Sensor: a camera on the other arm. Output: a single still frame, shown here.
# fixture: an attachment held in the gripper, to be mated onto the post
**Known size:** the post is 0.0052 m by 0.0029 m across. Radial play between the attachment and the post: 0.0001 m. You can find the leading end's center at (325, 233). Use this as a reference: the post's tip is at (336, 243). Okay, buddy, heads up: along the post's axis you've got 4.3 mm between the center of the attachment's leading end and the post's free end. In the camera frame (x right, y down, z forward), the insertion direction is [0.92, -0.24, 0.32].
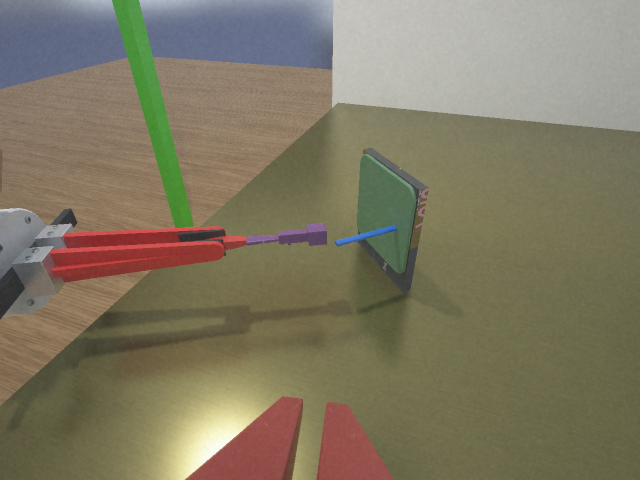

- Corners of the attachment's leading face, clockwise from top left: (324, 222), (326, 230), (327, 244), (324, 236)
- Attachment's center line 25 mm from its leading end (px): (290, 236)
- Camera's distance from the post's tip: 26.6 cm
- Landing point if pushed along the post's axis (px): (331, 232)
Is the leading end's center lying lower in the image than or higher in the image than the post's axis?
Higher
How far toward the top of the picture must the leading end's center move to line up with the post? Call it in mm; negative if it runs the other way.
-9.0
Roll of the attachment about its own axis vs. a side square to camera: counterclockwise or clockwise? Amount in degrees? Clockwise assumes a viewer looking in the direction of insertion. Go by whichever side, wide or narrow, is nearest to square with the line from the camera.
26 degrees clockwise
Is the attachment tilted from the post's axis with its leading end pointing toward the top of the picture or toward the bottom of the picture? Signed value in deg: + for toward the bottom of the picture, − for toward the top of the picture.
+9
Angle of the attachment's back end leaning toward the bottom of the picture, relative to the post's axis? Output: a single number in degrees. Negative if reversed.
-9
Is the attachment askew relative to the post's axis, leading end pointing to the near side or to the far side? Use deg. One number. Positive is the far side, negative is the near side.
-13
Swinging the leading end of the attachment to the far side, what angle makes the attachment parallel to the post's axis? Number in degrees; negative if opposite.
+13
